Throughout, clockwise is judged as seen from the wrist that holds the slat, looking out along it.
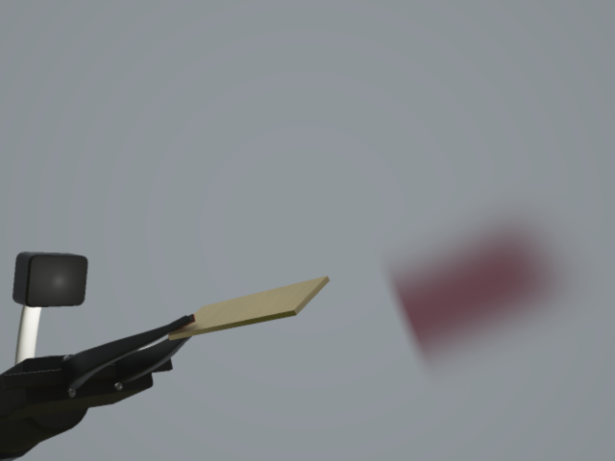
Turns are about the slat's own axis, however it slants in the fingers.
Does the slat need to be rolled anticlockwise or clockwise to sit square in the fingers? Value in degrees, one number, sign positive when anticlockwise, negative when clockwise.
+31

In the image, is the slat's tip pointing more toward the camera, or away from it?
toward
